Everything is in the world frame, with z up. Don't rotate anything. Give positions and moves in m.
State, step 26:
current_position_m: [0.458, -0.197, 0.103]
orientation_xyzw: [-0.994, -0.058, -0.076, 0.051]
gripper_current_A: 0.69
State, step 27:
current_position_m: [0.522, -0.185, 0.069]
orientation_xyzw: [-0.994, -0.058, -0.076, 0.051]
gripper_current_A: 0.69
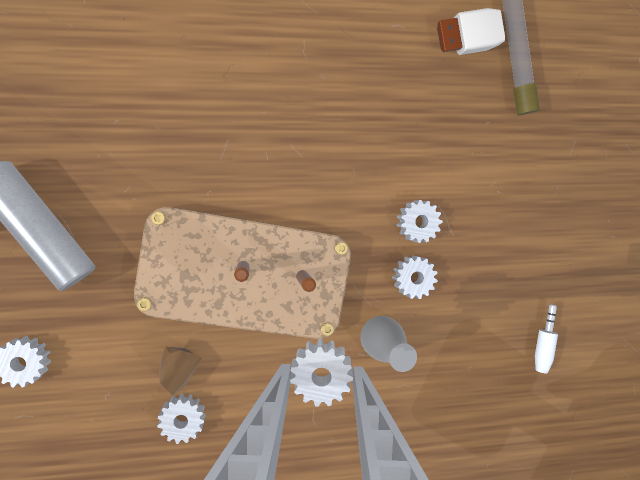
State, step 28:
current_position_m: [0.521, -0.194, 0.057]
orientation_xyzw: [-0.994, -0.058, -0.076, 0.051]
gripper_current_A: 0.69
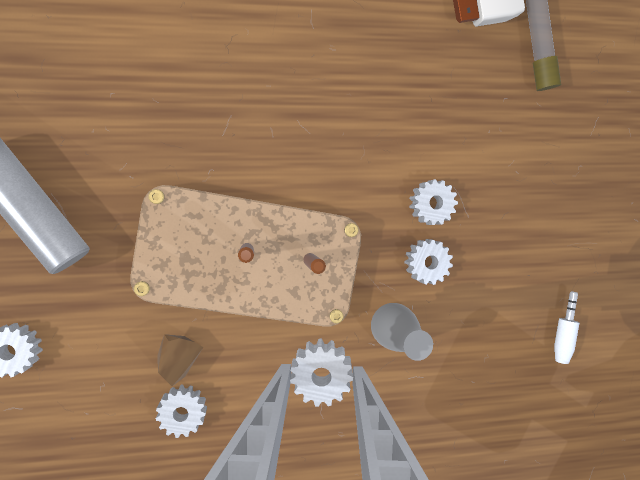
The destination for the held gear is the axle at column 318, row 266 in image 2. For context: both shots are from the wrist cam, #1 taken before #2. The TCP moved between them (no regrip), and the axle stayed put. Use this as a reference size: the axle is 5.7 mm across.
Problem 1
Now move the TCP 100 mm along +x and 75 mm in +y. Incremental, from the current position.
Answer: [0.100, 0.075, 0.000]

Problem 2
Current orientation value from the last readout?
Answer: [-0.994, -0.058, -0.076, 0.051]
